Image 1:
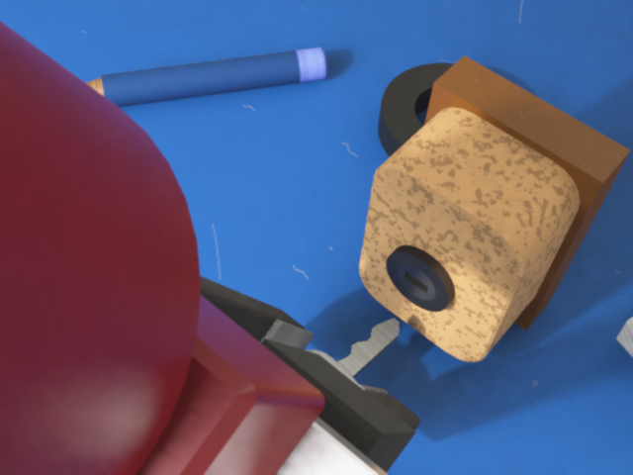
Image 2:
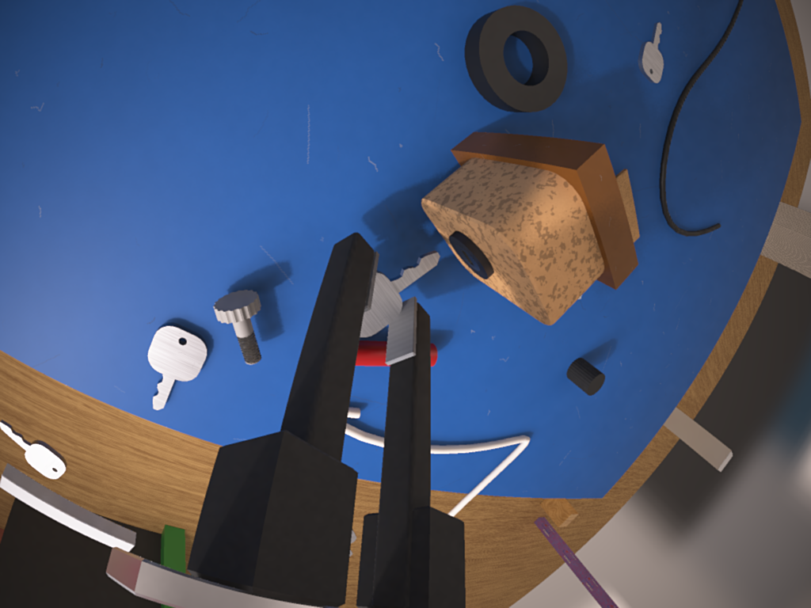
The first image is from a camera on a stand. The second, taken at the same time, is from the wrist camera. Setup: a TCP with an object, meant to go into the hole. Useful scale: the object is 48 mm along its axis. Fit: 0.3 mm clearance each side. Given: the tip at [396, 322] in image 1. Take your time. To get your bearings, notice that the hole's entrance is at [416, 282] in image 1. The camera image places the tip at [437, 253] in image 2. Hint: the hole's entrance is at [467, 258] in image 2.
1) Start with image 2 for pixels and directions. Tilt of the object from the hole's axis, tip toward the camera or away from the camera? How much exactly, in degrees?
away, 1.2 deg

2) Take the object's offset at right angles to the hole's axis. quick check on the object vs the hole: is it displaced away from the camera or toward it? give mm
away from the camera, 13.5 mm

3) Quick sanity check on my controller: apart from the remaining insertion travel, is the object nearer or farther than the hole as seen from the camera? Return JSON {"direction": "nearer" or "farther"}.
{"direction": "farther"}

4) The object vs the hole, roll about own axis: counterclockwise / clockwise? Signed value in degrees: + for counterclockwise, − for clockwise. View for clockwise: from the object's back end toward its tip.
-0.2

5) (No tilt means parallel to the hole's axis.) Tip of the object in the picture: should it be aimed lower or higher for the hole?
higher

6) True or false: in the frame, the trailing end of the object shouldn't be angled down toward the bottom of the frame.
False

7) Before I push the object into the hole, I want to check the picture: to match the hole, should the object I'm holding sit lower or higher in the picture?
lower
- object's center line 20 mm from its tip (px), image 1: [349, 364]
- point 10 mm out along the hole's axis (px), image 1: [395, 304]
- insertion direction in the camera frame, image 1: [0.65, -0.60, 0.47]
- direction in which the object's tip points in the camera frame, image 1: [0.72, -0.56, 0.41]
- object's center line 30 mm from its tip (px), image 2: [378, 296]
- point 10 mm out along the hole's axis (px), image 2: [448, 275]
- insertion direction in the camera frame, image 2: [0.75, -0.67, 0.01]
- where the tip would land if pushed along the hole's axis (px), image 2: [447, 244]
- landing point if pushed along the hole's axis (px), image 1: [406, 310]

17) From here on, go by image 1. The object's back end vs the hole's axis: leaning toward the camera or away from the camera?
away

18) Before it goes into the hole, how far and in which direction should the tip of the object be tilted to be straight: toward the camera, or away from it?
3.2° away from the camera

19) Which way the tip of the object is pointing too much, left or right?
It points too much to the right.

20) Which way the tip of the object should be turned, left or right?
It should be turned to the left.
